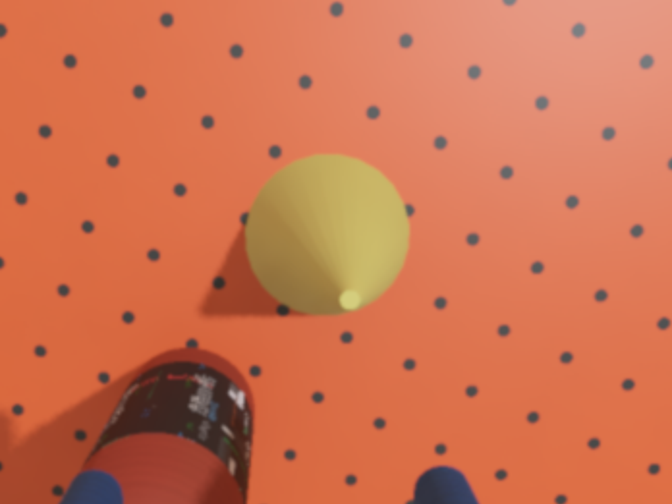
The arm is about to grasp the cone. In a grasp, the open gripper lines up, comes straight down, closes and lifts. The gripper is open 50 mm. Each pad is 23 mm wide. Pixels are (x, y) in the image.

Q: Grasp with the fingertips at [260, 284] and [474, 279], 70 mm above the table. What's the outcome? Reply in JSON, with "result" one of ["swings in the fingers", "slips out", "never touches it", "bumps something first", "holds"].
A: {"result": "holds"}
